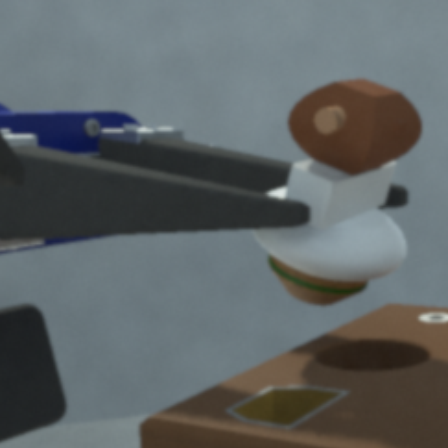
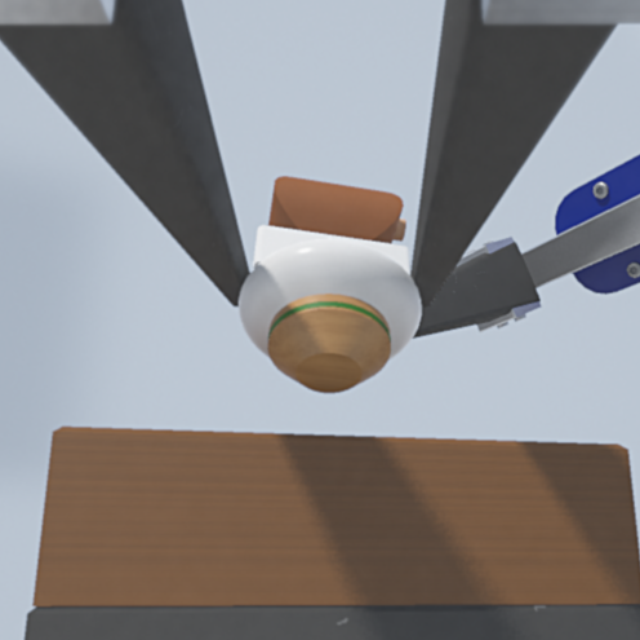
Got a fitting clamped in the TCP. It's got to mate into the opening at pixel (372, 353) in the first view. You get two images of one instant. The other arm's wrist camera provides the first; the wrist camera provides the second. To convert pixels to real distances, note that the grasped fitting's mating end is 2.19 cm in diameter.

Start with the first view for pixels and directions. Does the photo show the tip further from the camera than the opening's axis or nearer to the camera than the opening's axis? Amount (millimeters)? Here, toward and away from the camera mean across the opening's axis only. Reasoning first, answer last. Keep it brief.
The first view: tip at (311, 292), opening at (372, 353)
The second view: tip at (328, 373), opening at (332, 454)
Let g be the gap along the axis, d the offset away from the first view's camera, and s the offset to the right in the first view
s ≈ -12.4 mm
In the first view it looks 13.3 mm out along the axis: 0.96 g + 0.27 d + 0.01 s = 13.3
In the second view it looks -0.7 mm across the axis (right is positive): -0.8 d - 0.6 s = -0.7
Solving: g = 11.1 mm, d = 10.2 mm
Final answer: 10.2 mm further
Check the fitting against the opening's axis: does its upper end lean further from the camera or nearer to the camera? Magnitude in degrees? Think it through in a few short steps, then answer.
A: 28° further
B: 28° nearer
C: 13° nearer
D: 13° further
If it were straight, the fitting would be seen about 79° from end-on
It's seen about 66° from end-on
Its upper end leans 79 - 66 = 13° nearer to the camera, so its tip points further from the camera
Final answer: C
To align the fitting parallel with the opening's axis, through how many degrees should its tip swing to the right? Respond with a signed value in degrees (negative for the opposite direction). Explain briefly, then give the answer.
Tip at (311, 292)
30 mm back along its center line: (348, 161)
If it were straight, that would be at (306, 151)
The difference has a component of 41.6 px to the right
At about 4.86 px/mm, that's 41.6 / 4.86 = 8.6 mm
Its upper end leans asin(8.6 / 30) = 17° that way, so its tip points to the left
Final answer: 17
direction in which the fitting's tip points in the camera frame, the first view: [-0.26, 0.89, 0.37]
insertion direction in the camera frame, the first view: [0.03, 0.99, 0.16]
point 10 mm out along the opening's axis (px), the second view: (333, 403)
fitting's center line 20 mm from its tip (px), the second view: (330, 290)
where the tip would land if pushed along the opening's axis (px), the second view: (328, 436)
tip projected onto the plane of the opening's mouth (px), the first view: (313, 343)
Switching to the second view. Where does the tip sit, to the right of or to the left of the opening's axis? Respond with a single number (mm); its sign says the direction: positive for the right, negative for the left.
-0.8
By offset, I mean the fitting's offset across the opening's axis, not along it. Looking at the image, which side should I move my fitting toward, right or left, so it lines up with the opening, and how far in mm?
Right, 0.8 mm
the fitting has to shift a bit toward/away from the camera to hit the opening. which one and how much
away, 16.0 mm
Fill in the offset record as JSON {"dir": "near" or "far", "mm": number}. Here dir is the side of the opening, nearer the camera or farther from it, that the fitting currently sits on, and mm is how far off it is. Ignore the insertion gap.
{"dir": "near", "mm": 16.0}
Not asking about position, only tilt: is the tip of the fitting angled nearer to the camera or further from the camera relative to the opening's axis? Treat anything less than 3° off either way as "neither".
nearer
